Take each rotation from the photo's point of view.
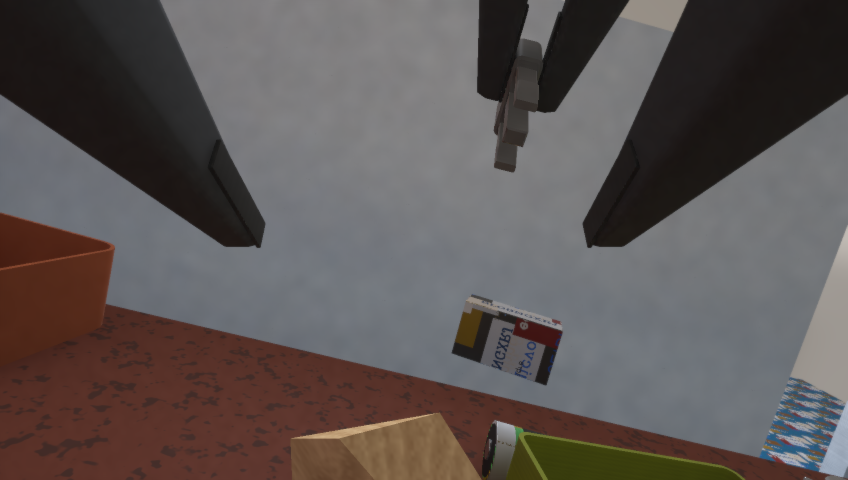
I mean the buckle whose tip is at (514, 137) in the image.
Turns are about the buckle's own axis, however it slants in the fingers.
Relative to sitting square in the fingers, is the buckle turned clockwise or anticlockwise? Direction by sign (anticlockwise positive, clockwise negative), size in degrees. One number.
-1
